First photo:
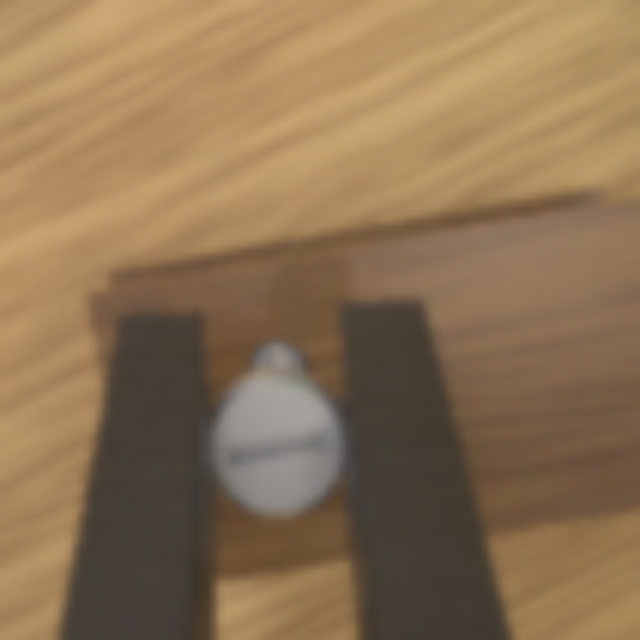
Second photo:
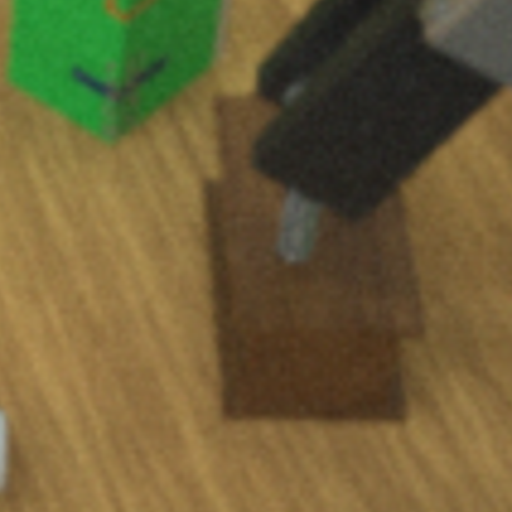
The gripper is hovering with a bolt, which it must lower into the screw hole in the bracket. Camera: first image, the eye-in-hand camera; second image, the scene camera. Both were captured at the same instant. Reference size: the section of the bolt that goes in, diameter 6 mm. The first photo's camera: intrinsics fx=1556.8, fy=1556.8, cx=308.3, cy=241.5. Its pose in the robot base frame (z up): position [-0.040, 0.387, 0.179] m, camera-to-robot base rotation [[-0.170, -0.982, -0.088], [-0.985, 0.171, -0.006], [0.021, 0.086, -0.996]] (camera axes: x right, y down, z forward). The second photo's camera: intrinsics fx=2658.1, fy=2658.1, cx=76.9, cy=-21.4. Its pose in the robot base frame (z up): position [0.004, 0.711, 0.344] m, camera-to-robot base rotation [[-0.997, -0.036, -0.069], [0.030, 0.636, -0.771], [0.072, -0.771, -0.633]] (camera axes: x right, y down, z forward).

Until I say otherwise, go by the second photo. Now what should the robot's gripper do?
It's lined up and straight, so push it straight in.
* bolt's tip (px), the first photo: (277, 373)
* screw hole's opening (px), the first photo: (278, 372)
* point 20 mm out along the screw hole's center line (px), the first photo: (278, 411)
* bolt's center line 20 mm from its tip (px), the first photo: (277, 411)
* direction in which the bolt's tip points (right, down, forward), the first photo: [-0.02, -0.09, 1.00]
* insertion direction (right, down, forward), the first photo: [-0.02, -0.09, 1.00]
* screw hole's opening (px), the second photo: (295, 250)
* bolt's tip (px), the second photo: (295, 250)
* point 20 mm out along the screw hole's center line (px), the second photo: (310, 165)
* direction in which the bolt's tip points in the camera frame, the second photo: [-0.07, 0.77, 0.63]
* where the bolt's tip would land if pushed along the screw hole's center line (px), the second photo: (295, 251)
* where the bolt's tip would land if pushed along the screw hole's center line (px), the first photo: (277, 372)
